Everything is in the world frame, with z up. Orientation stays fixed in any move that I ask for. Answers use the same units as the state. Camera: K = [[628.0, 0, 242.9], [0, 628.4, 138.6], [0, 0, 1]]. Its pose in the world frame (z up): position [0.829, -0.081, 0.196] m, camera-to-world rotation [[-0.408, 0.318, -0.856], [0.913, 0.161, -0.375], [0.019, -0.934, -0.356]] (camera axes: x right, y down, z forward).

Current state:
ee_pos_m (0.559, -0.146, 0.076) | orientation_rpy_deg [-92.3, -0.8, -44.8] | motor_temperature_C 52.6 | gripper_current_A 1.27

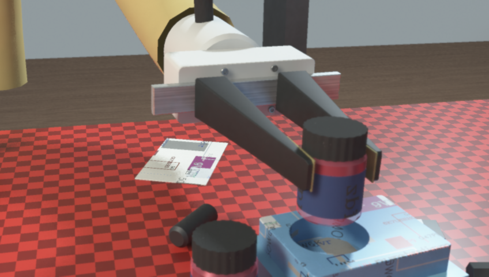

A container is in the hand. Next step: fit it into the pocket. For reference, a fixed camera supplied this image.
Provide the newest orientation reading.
[-92.3, -0.8, -44.8]
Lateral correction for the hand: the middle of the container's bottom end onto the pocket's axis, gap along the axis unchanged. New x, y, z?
(0.558, -0.145, 0.076)
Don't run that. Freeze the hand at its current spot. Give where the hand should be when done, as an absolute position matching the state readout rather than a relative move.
(0.559, -0.146, 0.076)
